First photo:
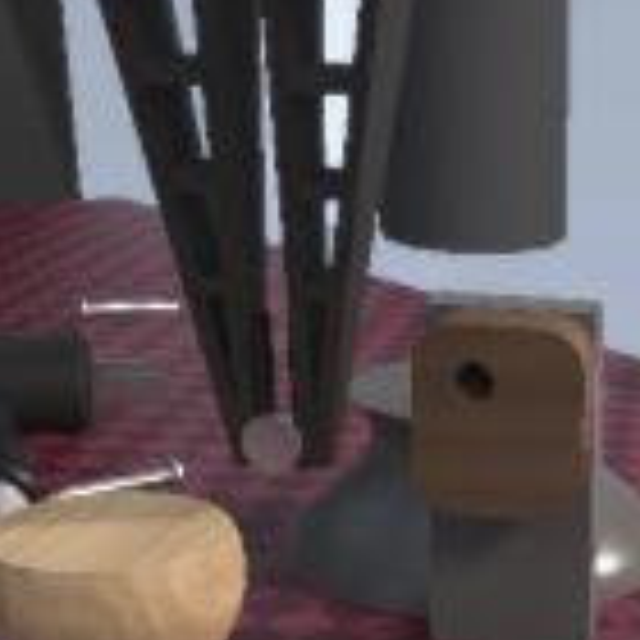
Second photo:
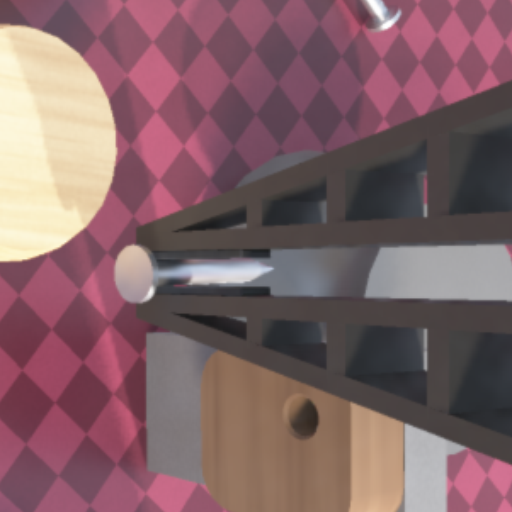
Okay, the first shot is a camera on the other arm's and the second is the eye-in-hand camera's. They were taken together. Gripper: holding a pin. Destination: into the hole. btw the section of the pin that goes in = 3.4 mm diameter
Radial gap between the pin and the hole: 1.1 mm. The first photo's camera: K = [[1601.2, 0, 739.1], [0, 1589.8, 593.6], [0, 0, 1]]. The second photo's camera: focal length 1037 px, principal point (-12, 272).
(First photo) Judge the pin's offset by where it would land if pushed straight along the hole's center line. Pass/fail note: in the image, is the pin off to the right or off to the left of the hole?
Off to the left
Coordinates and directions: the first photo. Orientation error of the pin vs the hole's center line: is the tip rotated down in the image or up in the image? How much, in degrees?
down, 2.0°
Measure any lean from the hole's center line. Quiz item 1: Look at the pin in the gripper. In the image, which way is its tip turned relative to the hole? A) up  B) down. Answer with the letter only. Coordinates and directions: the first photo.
B
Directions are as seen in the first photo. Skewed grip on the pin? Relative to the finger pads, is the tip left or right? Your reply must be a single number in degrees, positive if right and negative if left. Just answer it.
-1.7
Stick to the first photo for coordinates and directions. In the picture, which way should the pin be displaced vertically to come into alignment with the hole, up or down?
Up
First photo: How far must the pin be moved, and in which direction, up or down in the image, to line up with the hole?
1.7 mm up
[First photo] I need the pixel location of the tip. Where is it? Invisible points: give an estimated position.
(323, 398)
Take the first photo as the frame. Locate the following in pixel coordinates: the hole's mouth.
(472, 383)
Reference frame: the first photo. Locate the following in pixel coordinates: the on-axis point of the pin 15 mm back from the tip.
(294, 423)
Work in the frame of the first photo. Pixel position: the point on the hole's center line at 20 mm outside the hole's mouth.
(443, 421)
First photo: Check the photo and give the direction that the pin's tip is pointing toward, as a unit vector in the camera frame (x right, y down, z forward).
[0.02, -0.35, 0.94]
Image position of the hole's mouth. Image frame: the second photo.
(300, 416)
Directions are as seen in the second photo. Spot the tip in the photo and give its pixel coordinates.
(271, 268)
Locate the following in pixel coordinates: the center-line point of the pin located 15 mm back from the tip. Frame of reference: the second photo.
(195, 271)
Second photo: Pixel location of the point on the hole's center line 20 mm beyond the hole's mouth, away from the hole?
(195, 428)
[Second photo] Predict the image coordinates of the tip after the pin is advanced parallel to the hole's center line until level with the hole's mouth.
(284, 268)
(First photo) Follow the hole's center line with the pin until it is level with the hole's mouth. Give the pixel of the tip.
(328, 393)
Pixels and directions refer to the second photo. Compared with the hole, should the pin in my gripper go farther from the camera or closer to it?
It should go closer to the camera.
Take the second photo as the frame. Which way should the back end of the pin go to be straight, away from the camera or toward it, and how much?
Away from the camera, 1.9 degrees.
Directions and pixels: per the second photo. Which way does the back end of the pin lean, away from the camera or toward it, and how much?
Toward the camera, 1.9 degrees.
